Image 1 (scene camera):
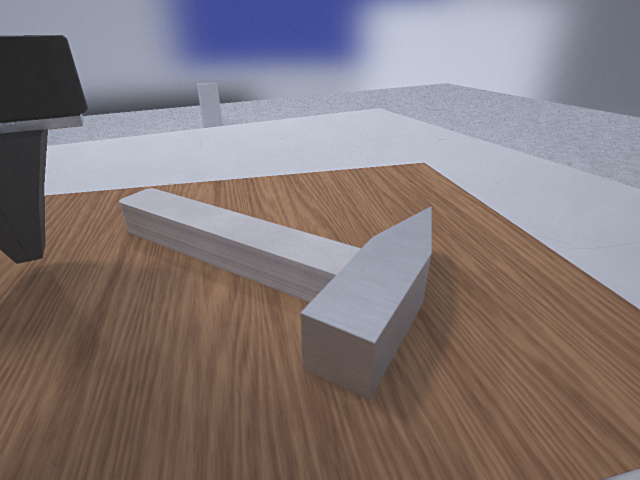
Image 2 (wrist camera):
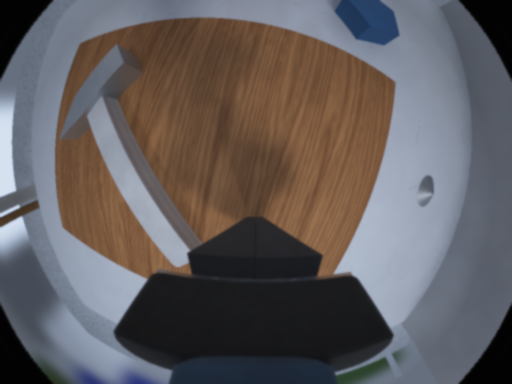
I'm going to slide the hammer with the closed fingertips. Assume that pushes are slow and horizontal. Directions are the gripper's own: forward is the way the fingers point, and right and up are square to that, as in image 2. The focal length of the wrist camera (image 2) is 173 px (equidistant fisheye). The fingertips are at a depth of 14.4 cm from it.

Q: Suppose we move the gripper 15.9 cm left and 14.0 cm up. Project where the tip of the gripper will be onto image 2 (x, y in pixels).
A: [104, 86]

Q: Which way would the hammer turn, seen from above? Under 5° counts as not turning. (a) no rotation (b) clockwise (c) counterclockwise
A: c

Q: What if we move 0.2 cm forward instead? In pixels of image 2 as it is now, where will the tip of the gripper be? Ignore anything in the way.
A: [254, 223]

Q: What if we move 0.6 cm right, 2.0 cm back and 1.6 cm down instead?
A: [261, 254]
